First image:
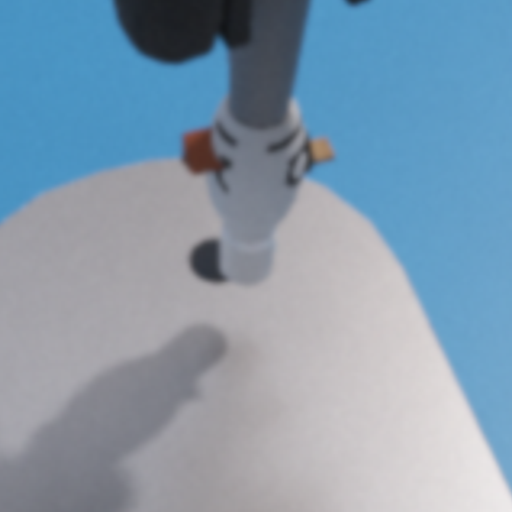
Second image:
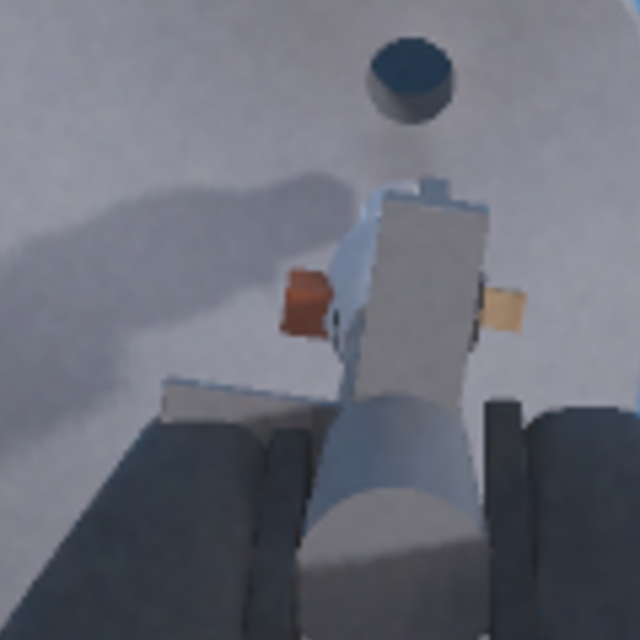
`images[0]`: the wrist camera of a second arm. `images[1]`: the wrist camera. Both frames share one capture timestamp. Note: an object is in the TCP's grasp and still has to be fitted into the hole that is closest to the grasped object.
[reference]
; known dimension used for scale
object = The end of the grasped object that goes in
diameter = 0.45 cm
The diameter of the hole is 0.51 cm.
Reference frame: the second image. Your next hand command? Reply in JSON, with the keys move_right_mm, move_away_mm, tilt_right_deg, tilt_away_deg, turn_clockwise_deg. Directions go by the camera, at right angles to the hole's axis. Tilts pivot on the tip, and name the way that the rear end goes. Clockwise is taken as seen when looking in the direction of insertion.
{"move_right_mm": 0.3, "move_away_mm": -6.0, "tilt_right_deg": 0, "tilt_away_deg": 0, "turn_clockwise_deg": 0}
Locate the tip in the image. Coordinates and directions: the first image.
(246,265)
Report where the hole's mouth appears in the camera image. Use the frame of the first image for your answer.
(216,260)
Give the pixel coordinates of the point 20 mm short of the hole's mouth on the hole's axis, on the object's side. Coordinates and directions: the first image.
(224,107)
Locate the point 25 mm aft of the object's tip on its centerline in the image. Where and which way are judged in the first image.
(263,53)
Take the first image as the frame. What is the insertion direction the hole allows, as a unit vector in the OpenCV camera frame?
[-0.04, 0.53, 0.85]
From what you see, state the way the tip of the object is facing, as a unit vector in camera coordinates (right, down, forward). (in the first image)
[-0.04, 0.53, 0.85]
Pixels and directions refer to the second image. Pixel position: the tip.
(401,219)
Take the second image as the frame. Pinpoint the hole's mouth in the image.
(410,81)
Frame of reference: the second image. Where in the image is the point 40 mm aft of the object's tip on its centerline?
(395,505)
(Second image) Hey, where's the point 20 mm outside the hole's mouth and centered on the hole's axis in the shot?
(408,181)
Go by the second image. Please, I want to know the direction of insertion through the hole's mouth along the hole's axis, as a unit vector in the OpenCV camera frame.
[0.00, -0.16, 0.99]
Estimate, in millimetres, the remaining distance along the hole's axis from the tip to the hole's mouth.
7 mm
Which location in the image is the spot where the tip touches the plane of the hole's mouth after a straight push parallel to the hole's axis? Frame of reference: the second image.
(402,184)
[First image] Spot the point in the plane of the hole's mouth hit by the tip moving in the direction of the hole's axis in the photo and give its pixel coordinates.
(242,312)
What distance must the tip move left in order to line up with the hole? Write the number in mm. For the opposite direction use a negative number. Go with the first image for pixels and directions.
3
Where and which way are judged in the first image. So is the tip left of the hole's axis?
No
